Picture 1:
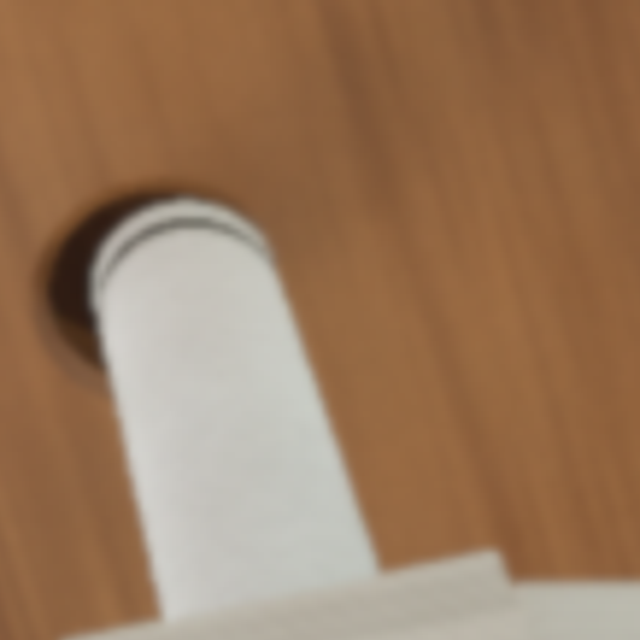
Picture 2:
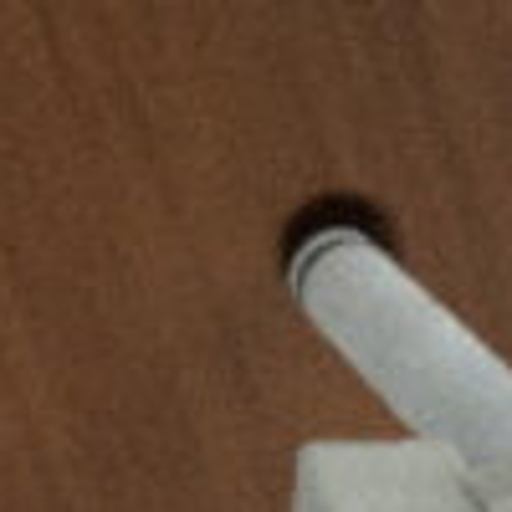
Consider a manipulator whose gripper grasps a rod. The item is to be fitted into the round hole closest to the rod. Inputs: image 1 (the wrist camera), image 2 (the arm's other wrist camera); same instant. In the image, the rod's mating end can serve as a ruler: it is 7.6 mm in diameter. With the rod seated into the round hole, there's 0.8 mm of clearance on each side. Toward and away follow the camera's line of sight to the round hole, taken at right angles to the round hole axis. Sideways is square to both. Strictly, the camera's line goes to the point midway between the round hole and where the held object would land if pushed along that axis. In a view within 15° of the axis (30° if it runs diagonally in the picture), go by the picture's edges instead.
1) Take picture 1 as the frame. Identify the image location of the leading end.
[184, 284]
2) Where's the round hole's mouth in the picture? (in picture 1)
[155, 292]
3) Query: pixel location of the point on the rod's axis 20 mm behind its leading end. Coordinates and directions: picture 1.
[232, 457]
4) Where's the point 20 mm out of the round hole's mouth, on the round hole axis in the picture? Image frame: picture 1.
[248, 462]
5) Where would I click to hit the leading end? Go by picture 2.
[335, 275]
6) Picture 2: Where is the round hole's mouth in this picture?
[338, 251]
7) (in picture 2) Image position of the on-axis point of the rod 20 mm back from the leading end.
[423, 363]
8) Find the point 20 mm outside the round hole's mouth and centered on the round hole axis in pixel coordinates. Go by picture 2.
[400, 338]
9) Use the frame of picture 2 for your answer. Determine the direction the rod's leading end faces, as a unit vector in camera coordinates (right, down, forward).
[-0.15, -0.29, 0.95]
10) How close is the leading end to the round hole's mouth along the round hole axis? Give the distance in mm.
2.3 mm
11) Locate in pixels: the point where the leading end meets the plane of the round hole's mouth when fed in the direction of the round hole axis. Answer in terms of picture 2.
[329, 265]
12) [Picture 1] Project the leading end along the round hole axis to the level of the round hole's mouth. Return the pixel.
[174, 267]
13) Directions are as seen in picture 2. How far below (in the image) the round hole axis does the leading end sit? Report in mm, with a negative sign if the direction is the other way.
+1.3
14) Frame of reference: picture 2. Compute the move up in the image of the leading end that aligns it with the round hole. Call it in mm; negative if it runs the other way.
+1.3
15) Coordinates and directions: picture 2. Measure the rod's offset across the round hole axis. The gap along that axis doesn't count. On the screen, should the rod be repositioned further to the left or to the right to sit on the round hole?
It should be repositioned further to the right.
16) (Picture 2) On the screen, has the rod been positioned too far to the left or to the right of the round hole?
It has been positioned too far to the left.
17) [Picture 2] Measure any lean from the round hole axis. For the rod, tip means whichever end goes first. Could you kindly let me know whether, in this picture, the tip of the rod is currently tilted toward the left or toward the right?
The tip is tilted toward the left.
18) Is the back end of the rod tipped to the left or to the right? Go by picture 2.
right
